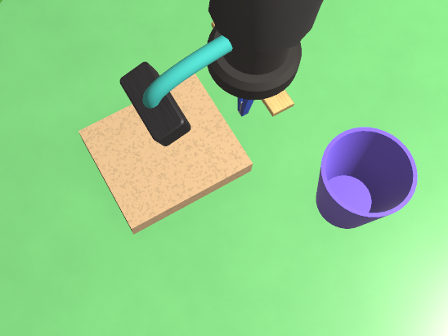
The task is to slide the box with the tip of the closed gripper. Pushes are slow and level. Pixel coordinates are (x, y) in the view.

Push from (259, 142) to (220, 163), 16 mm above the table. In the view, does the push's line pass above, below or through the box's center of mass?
Below it

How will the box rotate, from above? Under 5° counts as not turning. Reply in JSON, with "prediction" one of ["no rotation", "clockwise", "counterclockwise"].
{"prediction": "clockwise"}
